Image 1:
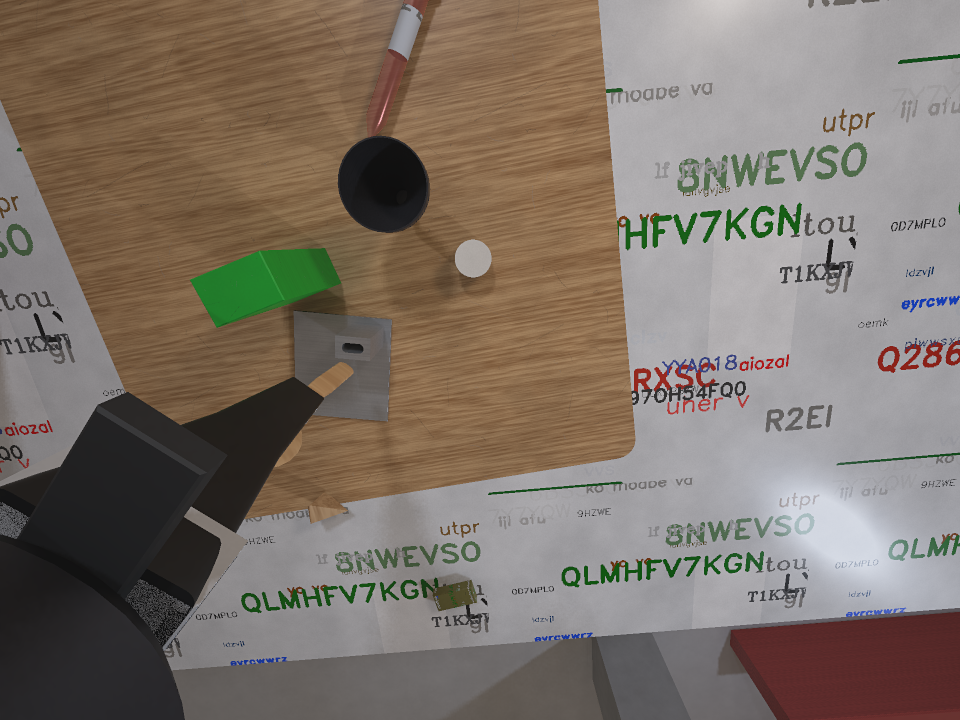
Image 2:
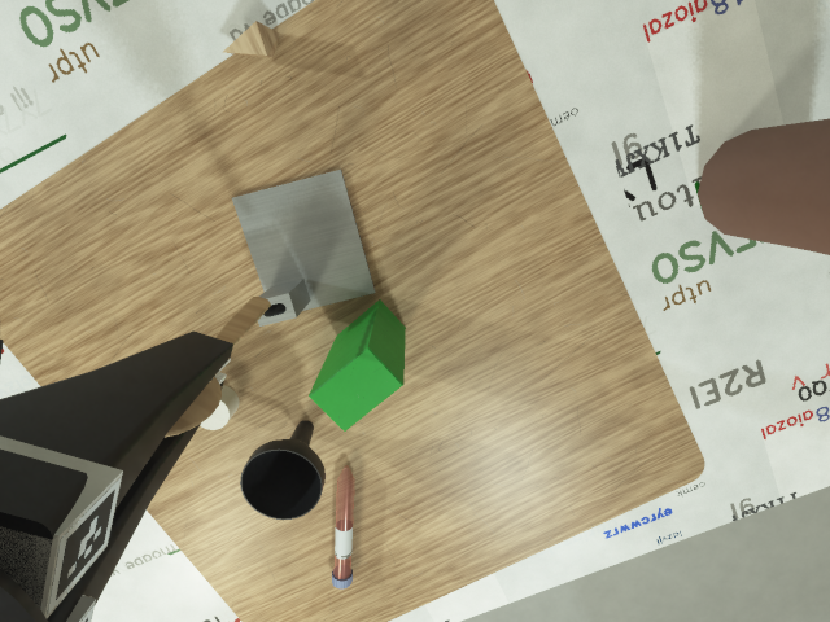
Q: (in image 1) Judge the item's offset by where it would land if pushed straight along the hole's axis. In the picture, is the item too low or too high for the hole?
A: It's too low in the picture.

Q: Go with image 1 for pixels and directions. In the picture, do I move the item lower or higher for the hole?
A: Move it higher in the picture.

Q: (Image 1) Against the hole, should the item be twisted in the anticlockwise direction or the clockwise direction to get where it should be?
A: anticlockwise

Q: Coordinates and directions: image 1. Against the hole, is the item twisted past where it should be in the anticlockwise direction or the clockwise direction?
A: clockwise

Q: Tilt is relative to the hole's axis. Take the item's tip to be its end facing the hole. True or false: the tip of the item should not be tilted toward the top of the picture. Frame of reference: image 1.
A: False
